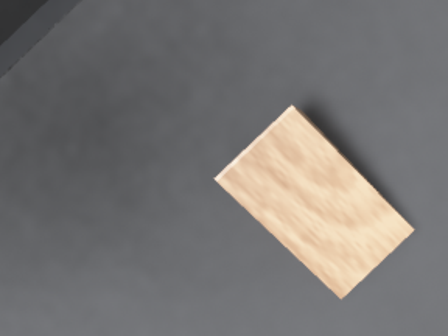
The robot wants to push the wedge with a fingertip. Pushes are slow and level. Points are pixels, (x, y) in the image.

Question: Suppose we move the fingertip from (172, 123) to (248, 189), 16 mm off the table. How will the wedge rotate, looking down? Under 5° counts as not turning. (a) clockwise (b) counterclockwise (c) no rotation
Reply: b
